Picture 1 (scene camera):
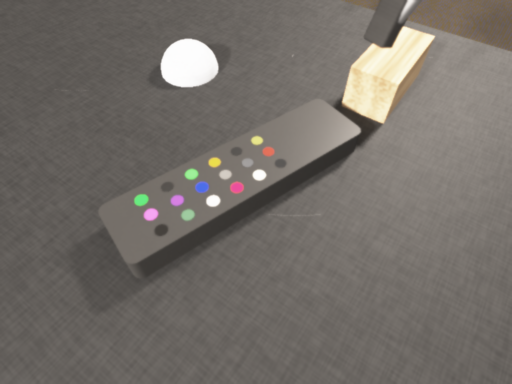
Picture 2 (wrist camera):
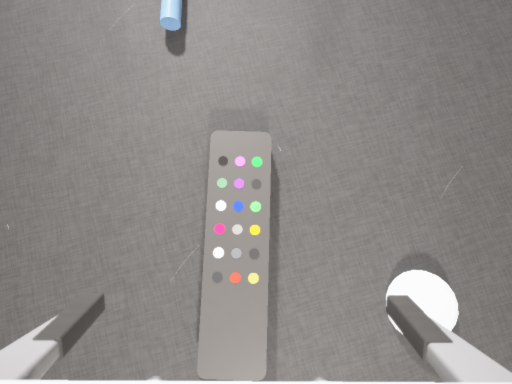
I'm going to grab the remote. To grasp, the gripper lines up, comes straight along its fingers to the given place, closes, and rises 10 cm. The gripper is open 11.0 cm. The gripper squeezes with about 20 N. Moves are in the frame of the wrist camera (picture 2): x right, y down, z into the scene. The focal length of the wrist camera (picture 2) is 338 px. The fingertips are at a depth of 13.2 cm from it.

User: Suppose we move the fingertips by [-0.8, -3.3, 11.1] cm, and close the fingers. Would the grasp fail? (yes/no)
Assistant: no
